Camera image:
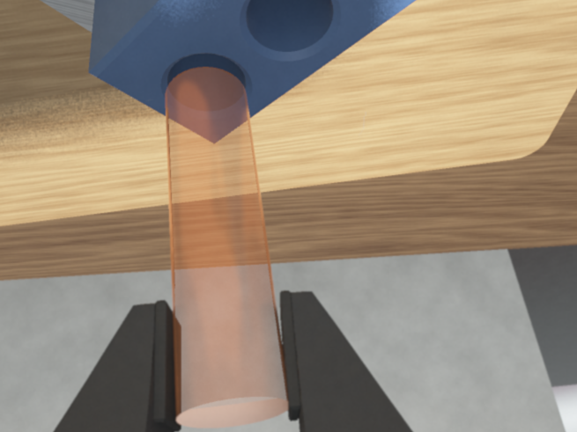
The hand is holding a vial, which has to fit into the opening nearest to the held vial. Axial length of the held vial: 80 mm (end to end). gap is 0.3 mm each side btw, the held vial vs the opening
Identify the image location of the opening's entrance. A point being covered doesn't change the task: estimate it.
(207, 88)

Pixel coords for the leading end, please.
(206, 96)

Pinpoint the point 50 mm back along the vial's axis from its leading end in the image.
(221, 268)

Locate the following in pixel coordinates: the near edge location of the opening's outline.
(206, 58)

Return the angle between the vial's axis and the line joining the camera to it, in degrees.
43 deg

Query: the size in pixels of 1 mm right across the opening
3.8

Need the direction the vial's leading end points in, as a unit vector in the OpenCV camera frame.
[-0.15, -0.86, 0.48]

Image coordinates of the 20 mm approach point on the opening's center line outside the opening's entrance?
(210, 148)

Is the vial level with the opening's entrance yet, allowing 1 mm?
no

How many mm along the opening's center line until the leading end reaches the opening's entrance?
7.4 mm

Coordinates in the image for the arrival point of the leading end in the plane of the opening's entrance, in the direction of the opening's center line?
(205, 75)

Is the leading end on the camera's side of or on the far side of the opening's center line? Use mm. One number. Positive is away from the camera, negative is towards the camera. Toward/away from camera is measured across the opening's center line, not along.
-4.7

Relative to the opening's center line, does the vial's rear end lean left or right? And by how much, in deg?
right, 2 deg

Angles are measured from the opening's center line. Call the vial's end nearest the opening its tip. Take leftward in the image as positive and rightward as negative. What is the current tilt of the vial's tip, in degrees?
2°

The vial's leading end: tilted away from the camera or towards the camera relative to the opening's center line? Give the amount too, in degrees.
away, 4 deg
